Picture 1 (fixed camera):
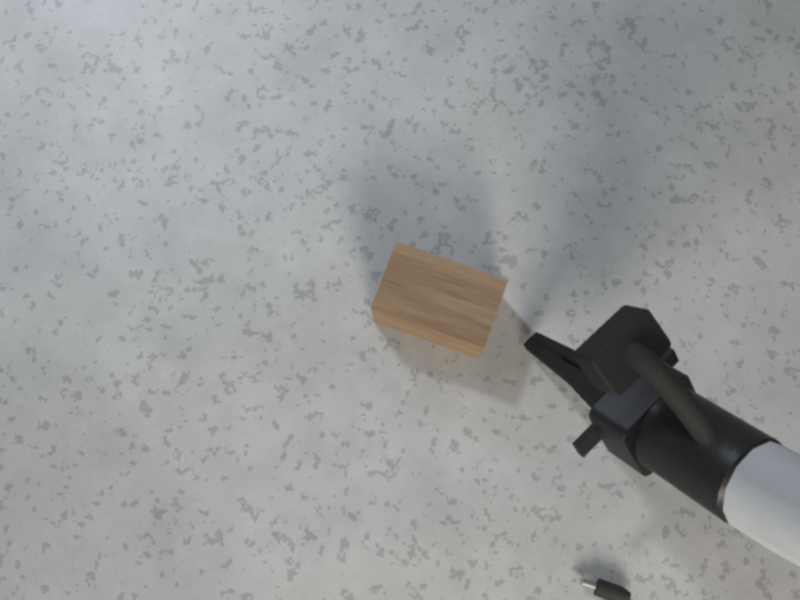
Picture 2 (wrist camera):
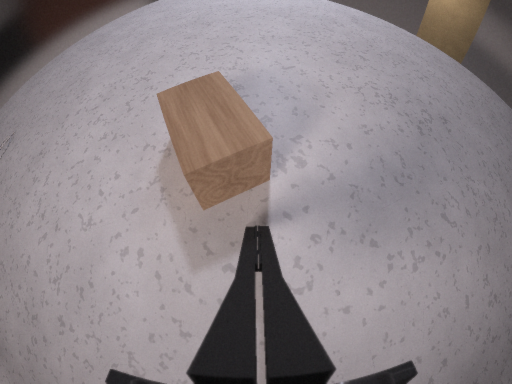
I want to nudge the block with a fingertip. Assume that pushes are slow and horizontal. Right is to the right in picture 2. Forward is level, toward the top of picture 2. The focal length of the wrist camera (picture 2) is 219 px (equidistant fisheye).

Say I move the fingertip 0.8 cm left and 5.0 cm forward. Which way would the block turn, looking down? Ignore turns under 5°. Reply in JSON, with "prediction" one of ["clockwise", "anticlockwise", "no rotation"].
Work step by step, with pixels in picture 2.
The push goes from [257, 229] to [246, 162].
In picture 2, it goes mostly up.
The center of mass is at [210, 133]. Projected to the push's height, it's at [213, 148].
The push's line passes right of the center of mass.
Pushing up, right of the center of mass, turns it counterclockwise.
Answer: {"prediction": "anticlockwise"}
